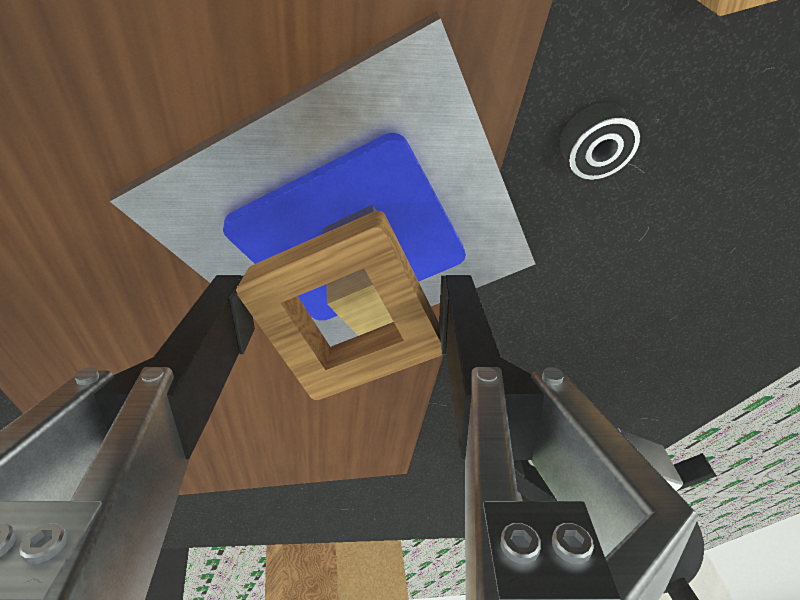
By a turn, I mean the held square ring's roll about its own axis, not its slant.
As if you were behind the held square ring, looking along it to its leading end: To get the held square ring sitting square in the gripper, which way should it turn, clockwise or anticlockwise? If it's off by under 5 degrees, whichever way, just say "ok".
Clockwise

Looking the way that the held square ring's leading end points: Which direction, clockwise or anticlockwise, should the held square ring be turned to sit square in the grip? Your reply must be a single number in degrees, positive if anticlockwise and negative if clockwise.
-24.6

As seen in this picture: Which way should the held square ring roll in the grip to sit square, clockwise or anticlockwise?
Clockwise
